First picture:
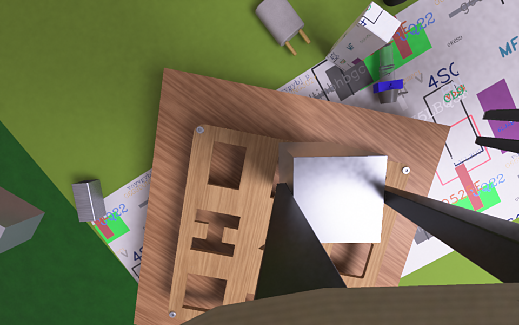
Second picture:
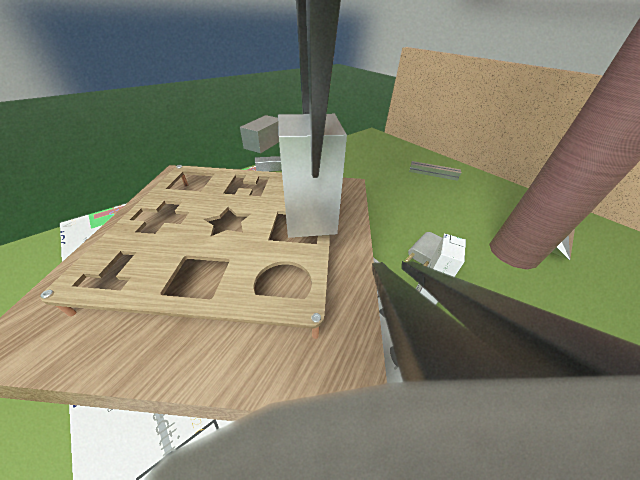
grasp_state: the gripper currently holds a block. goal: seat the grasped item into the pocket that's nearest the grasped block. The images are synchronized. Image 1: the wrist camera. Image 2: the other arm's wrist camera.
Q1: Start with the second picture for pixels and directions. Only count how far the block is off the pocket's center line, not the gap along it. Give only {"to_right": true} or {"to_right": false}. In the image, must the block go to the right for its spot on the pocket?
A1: {"to_right": false}
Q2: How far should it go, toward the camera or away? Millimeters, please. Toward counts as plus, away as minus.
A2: -2.2 mm
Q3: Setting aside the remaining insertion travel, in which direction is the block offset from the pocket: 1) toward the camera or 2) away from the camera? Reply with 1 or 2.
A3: 1
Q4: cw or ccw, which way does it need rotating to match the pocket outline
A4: cw
